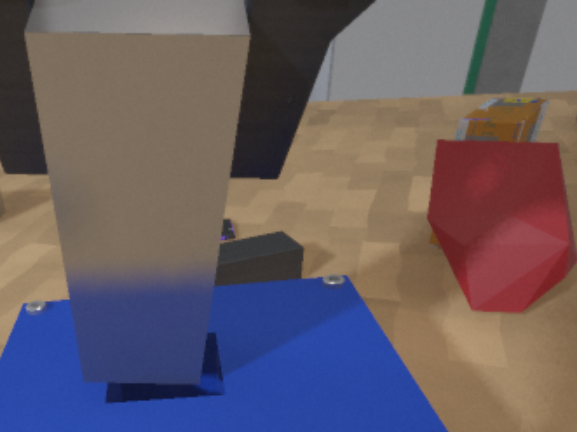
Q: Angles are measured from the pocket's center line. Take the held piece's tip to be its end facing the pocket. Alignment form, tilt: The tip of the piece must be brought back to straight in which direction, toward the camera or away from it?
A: The tip must be brought back 18° toward the camera.
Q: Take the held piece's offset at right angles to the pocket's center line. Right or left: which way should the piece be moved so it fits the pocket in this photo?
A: right
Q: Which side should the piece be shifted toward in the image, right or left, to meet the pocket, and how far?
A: Right, 4 mm
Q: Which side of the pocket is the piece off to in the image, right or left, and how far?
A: Left, 4 mm
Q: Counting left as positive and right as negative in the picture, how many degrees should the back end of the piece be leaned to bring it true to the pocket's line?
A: 5°
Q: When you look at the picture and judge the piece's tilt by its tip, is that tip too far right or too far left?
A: The tip is too far left.
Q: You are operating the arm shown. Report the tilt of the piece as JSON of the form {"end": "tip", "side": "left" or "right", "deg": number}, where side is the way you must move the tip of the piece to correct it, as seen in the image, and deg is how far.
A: {"end": "tip", "side": "right", "deg": 5}
